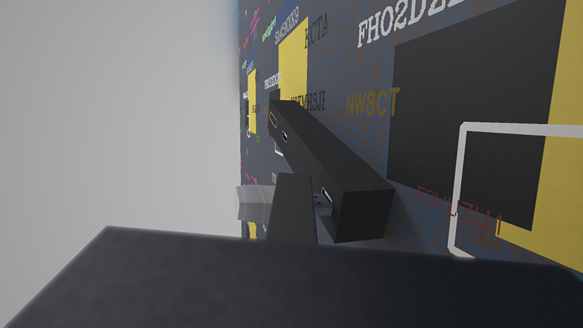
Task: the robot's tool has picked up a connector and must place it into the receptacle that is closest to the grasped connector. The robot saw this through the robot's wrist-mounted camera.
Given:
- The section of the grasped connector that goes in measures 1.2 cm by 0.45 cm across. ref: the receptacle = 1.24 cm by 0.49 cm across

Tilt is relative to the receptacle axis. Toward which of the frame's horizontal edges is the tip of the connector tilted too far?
Toward the bottom edge

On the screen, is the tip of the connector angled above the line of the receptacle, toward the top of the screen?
No

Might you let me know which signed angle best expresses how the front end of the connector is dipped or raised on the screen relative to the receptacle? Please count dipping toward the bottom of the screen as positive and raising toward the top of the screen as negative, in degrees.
+5°

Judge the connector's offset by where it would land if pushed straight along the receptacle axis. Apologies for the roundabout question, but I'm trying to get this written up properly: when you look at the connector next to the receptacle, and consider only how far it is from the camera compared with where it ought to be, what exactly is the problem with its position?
It's too close to the camera

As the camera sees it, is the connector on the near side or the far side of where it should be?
the near side

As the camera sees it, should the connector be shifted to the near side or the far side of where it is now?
the far side

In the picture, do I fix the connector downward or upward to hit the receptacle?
Fix it upward in the picture.

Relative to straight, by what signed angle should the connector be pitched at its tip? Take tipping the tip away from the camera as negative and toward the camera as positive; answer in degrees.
+4°

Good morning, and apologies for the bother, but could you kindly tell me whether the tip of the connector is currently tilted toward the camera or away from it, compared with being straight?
Away
